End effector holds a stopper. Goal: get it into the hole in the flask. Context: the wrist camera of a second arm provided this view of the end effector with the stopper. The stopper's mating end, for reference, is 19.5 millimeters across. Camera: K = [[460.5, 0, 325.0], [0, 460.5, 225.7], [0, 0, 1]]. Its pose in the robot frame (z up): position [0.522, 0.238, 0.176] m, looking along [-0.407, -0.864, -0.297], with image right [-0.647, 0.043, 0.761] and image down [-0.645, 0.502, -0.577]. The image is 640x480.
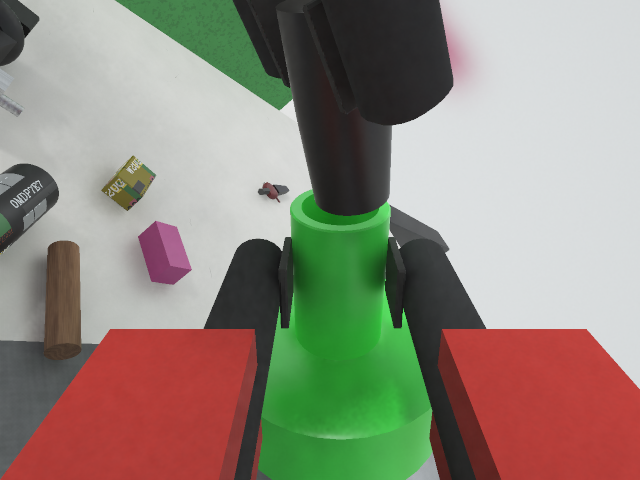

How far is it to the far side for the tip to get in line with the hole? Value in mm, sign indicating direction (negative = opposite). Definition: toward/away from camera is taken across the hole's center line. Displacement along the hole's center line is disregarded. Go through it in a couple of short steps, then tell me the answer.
Tip at [351, 194], hole at [340, 206]
Gap along the axis ≈ 8.4 mm
Pushed straight in, it lands at [350, 226]
Its miss has a component of 20.5 px to the near side
Scale that way ≈ 1.97 px/mm
Offset = 20.5 / 1.97 = 10.4 mm
So: +10.4

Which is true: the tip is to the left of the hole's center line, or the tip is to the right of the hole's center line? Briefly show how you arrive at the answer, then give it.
Tip at [351, 194], hole at [340, 206]
Gap along the axis ≈ 8.4 mm
Pushed straight in, it lands at [350, 226]
Its miss has a component of 11.2 px right
Scale that way ≈ 4.08 px/mm
Offset = 11.2 / 4.08 = 2.7 mm
So: right

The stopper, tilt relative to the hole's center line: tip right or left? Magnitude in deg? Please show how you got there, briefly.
Tip at [351, 194]
10 mm back along its center line: [348, 154]
If it were straight, that would be at [353, 152]
The difference has a component of 5.0 px left
At about 4.67 px/mm, that's 5.0 / 4.67 = 1.1 mm
Its back end leans asin(1.1 / 10) = 6° that way, so its tip points right
So: right, 6 deg

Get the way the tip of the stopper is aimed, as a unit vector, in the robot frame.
[-0.83, -0.08, -0.55]

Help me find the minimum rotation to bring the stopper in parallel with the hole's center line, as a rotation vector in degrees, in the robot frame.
[3, -7, -4]

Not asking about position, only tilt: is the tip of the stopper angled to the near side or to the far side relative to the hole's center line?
far side

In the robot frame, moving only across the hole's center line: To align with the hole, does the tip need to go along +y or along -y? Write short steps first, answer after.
Move right ≈ -2.8 mm, along [-0.65, 0.09, 0.76]
Move to the far side ≈ 10.4 mm, along [-0.06, -1.00, 0.07]
y: -2.8 × 0.09 + 10.4 × -1.0 = -10.7 mm
So: -y

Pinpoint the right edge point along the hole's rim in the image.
[379, 206]

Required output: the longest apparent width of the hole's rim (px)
78 px

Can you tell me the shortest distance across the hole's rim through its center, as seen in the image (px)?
36 px

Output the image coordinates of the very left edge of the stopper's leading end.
[314, 197]

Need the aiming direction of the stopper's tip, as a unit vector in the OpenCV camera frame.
[0.11, 0.81, 0.57]

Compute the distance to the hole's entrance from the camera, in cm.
11.8 cm
